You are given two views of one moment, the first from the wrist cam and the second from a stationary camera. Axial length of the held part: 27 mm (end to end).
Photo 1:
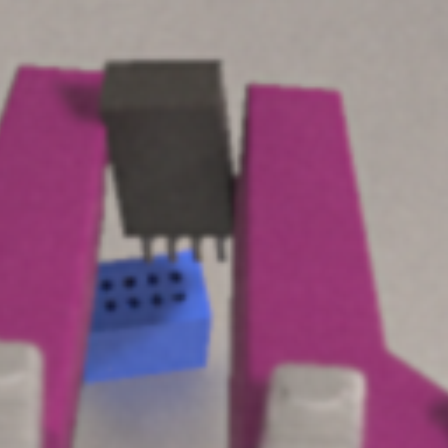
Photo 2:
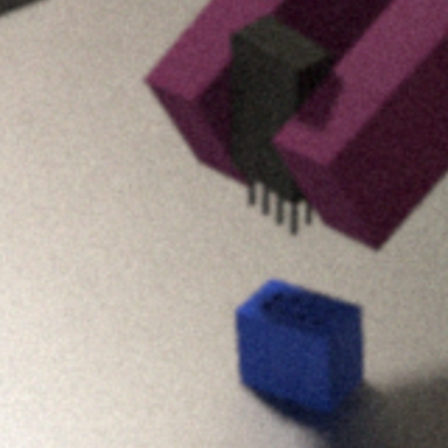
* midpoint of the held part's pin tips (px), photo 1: (186, 249)
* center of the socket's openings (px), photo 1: (143, 290)
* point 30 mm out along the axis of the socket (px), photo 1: (153, 133)
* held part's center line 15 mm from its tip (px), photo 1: (172, 159)
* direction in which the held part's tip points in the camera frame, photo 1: [0.08, 0.64, 0.76]
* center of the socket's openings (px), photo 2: (298, 308)
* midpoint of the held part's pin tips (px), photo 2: (280, 213)
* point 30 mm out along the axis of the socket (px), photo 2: (288, 102)
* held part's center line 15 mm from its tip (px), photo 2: (280, 119)
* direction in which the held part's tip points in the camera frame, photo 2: [-0.07, 0.75, 0.66]
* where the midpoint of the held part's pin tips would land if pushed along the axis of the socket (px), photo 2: (284, 291)
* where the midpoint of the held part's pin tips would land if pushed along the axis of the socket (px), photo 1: (180, 306)

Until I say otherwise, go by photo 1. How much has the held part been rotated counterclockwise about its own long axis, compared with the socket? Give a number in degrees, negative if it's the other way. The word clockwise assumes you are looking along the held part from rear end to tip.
-13.6

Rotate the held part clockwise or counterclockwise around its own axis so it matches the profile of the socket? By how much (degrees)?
13.6 degrees counterclockwise

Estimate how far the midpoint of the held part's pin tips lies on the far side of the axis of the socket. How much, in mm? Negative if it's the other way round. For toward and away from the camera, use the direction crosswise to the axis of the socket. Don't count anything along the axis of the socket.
-1.6

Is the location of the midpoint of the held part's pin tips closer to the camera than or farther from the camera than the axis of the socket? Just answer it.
closer

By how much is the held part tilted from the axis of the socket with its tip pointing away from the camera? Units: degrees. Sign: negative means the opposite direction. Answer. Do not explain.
-4.1

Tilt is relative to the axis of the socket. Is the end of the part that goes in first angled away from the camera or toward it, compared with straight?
toward

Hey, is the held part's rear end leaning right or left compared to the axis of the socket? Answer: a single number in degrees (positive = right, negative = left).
-8.3

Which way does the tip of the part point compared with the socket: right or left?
Right

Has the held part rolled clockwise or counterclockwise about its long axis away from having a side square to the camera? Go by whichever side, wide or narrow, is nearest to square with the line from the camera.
clockwise

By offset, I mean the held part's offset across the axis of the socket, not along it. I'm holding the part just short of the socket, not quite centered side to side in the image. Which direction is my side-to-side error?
Rightward.

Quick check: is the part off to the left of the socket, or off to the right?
It's off to the right.

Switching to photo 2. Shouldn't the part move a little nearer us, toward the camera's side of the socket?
Yes

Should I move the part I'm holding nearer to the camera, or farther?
I should move it nearer.
